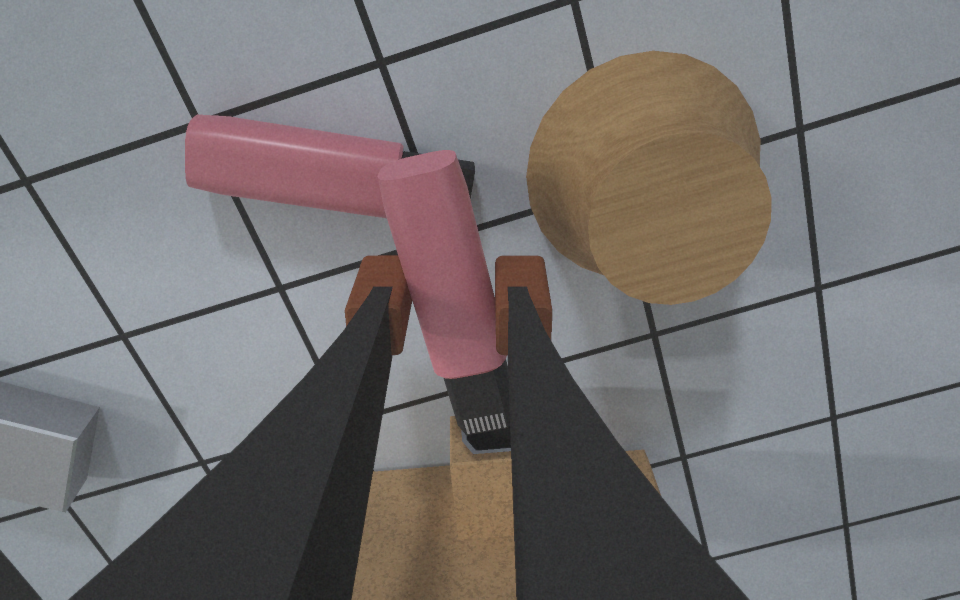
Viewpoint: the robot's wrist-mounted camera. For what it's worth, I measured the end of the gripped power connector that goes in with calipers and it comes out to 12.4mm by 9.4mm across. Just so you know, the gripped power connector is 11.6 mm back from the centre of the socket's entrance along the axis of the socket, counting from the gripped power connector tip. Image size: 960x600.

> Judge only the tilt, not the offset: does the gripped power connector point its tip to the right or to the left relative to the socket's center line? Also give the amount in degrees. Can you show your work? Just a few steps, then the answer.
Tip at [487, 418]
50 mm back along its center line: [424, 192]
If it were straight, that would be at [467, 185]
The difference has a component of 43.5 px to the left
At about 5.73 px/mm, that's 43.5 / 5.73 = 7.6 mm
Its back end leans asin(7.6 / 50) = 9° that way, so its tip points to the right
Answer: 9 degrees right

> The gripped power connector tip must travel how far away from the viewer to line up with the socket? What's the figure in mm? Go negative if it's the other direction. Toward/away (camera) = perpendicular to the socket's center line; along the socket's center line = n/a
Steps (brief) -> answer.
Tip at [487, 418], socket at [495, 434]
Gap along the axis ≈ 11.6 mm
Pushed straight in, it lands at [491, 462]
Its miss has a component of 26.9 px toward the viewer
Scale that way ≈ 2.92 px/mm
Offset = 26.9 / 2.92 = 9.2 mm
Answer: 9.2
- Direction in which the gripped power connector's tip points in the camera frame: [0.22, 0.86, 0.46]
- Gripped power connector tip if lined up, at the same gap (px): [492, 392]
